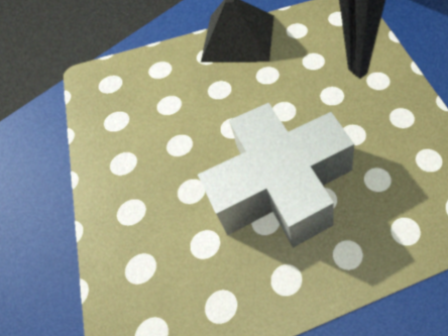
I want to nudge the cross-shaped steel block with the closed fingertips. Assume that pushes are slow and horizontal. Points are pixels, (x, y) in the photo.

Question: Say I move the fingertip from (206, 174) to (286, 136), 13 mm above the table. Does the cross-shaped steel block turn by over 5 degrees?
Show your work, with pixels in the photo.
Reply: In the photo, it goes mostly right.
The center of mass is at (280, 172).
The push's line passes above the center of mass.
Pushing right, above the center of mass, turns it clockwise.
Answer: Yes
